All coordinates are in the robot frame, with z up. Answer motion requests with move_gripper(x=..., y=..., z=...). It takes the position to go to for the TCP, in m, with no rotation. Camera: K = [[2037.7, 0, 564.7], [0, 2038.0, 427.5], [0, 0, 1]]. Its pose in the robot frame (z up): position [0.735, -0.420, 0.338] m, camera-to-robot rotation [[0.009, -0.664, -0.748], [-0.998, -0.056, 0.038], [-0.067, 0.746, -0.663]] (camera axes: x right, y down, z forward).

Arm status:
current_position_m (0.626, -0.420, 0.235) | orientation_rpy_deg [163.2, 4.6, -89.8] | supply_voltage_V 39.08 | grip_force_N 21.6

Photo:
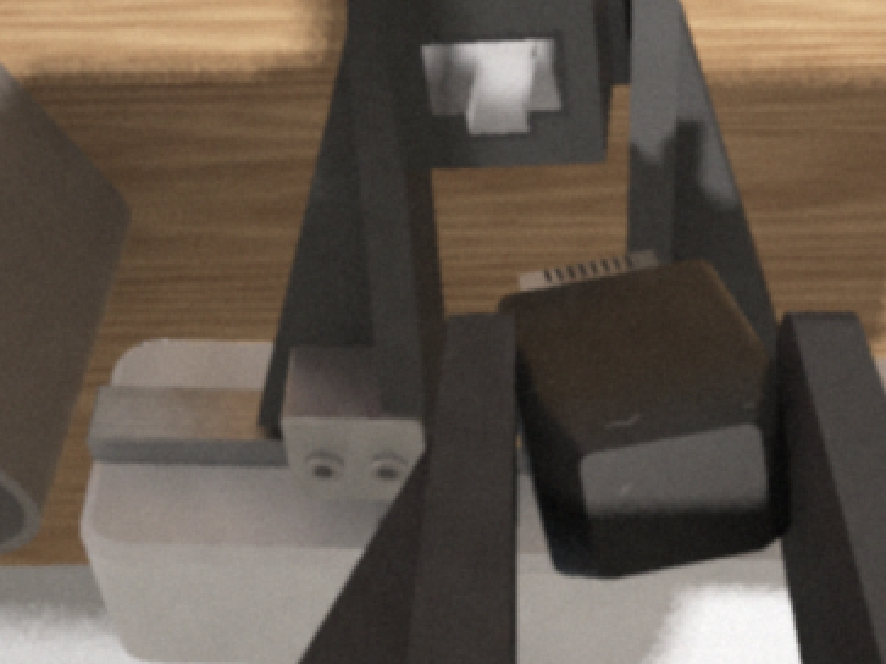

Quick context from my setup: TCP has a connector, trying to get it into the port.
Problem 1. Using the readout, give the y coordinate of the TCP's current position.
-0.420

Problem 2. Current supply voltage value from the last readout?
39.08 V

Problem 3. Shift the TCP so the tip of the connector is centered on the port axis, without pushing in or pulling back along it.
move_gripper(x=0.635, y=-0.409, z=0.233)
